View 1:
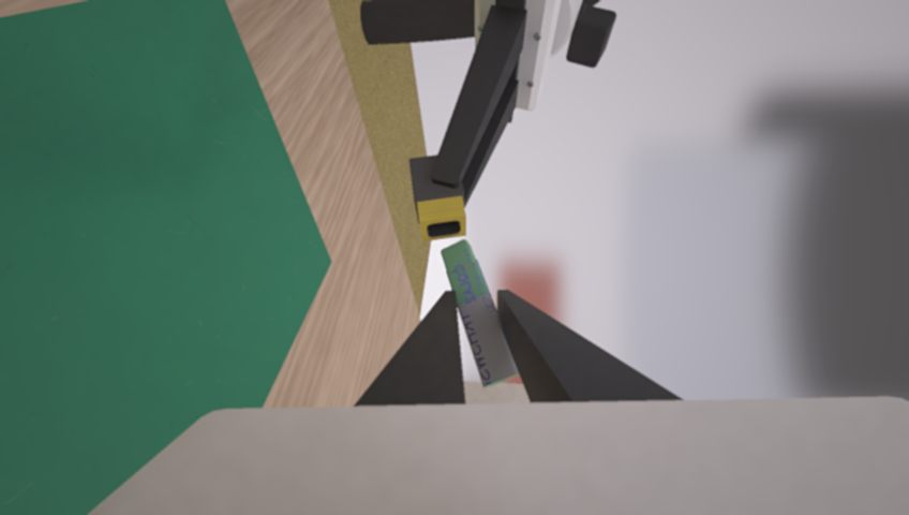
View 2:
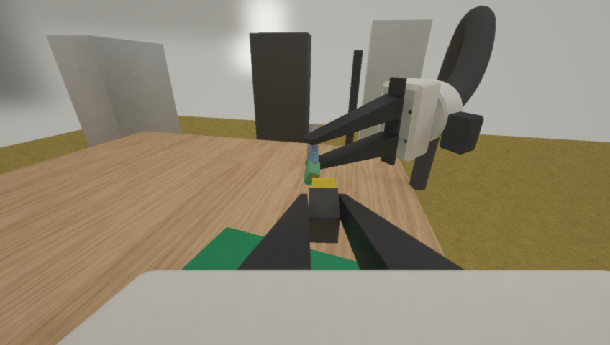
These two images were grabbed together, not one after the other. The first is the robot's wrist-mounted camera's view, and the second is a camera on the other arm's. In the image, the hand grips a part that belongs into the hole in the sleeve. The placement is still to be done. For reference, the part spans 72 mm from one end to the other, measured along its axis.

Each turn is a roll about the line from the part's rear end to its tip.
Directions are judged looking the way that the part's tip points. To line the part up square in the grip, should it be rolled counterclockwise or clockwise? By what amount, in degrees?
Clockwise, 21°
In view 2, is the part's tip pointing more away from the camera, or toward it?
Toward
